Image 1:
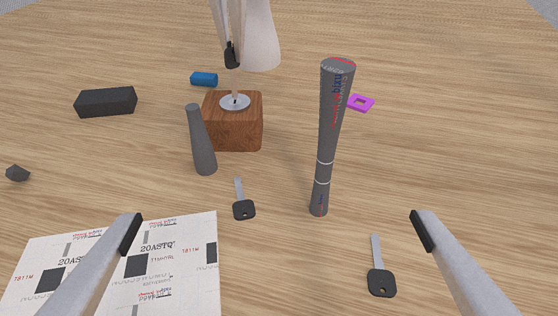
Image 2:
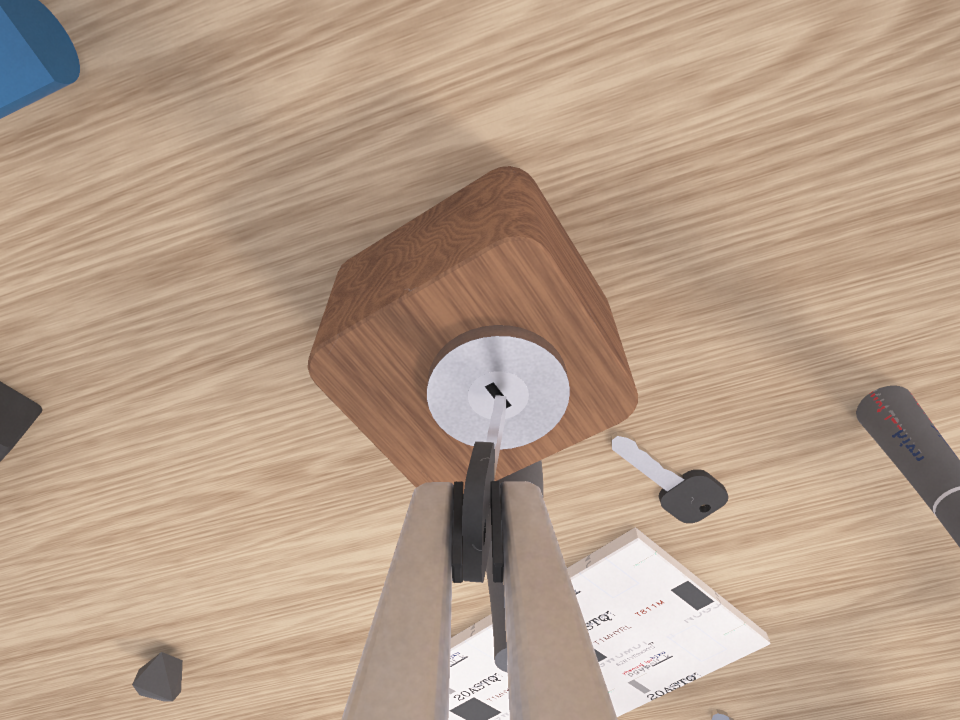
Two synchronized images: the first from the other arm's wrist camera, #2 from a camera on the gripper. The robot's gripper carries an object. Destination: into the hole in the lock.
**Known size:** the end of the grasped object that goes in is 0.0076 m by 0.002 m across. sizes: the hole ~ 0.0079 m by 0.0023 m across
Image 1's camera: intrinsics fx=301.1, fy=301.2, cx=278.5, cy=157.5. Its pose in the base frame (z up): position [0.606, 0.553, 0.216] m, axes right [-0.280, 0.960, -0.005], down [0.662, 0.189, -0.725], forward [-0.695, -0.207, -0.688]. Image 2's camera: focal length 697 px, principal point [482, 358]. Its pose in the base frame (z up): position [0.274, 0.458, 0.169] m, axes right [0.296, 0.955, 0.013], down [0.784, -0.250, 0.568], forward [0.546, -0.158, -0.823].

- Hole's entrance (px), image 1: [234, 101]
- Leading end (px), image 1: [235, 99]
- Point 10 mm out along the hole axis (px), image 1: [233, 92]
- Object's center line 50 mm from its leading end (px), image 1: [231, 47]
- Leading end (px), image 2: [501, 401]
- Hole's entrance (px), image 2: [498, 396]
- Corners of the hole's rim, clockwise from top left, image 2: [484, 386], [493, 381], [512, 405], [503, 410]
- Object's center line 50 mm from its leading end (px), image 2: [472, 545]
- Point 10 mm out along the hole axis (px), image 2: [499, 425]
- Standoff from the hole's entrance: 3 mm
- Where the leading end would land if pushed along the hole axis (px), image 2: [501, 394]
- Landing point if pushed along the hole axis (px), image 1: [235, 101]

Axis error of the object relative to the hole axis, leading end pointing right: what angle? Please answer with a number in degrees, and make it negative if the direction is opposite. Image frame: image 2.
+7

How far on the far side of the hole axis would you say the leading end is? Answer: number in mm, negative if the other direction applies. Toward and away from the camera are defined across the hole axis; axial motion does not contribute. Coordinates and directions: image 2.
-1

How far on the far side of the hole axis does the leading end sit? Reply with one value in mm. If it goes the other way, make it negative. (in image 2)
-1

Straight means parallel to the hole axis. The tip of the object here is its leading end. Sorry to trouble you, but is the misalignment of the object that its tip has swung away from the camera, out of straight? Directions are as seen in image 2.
Yes

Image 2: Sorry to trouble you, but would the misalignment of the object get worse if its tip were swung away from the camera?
Yes

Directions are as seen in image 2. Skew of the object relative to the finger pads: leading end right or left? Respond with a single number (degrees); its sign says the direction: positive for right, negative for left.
+7

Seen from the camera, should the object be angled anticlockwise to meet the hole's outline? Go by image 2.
Yes

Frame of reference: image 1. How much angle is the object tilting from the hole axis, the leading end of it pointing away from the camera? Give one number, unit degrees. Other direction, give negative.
-14

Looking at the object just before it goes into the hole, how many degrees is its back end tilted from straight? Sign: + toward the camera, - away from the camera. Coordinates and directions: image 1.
-14°
